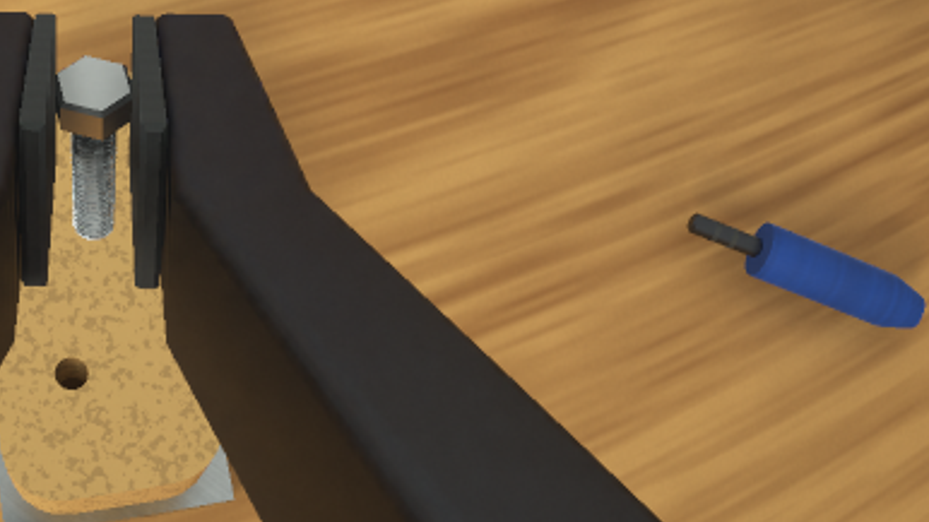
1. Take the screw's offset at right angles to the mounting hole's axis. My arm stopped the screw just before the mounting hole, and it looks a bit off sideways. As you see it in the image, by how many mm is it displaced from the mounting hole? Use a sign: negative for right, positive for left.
-2.6 mm
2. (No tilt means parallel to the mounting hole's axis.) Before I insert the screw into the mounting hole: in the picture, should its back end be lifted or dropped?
Dropped
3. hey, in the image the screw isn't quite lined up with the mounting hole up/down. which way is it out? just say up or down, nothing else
up
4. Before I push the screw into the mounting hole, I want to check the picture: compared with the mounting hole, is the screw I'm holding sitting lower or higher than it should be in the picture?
higher
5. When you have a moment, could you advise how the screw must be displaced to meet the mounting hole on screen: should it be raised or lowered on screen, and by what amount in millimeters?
Lowered, 3.9 mm
